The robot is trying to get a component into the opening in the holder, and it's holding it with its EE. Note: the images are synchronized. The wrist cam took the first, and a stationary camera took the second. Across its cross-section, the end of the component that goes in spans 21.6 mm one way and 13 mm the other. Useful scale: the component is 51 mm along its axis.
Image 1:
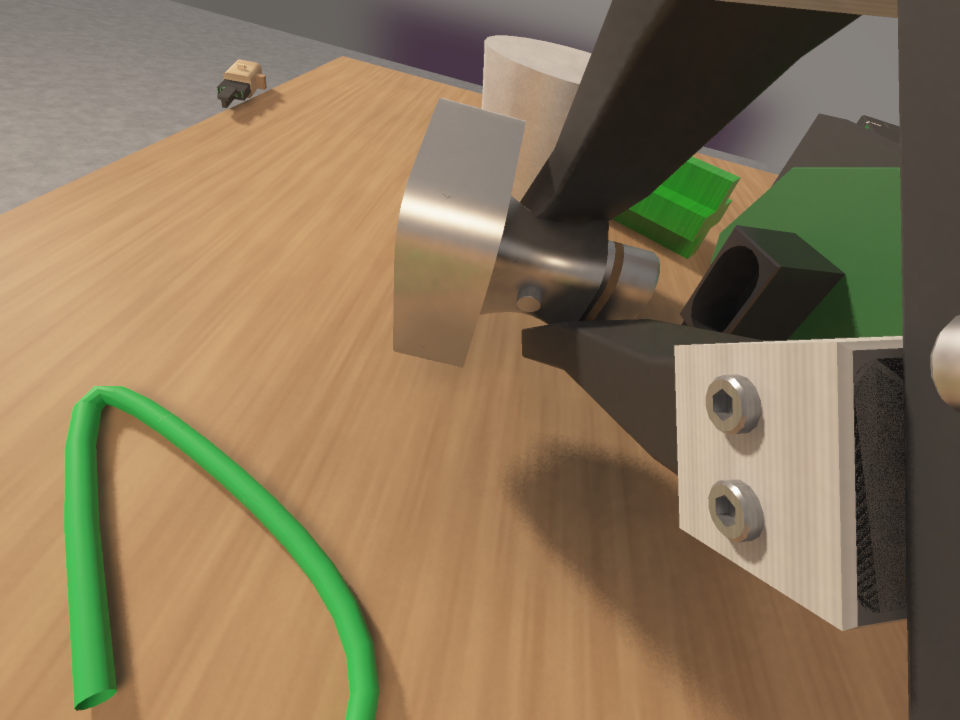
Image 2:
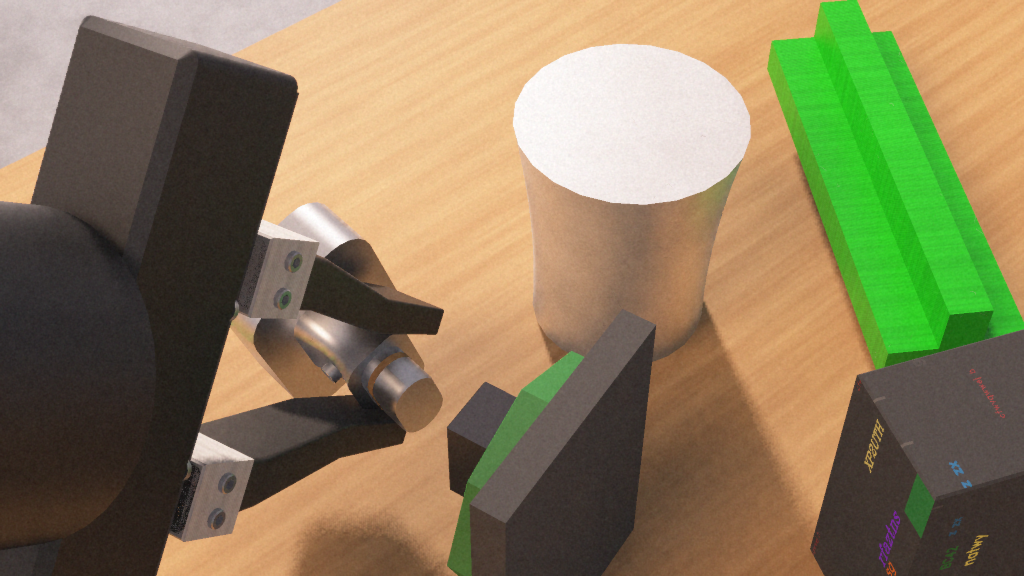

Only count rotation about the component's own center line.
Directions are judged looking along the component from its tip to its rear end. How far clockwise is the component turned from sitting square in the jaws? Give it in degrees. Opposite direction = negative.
+31
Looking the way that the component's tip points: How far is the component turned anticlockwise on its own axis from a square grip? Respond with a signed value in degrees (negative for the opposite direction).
+31
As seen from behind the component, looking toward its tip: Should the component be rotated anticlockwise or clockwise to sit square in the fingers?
clockwise
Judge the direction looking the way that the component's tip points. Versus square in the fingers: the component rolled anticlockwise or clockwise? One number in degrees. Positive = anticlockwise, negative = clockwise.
+31
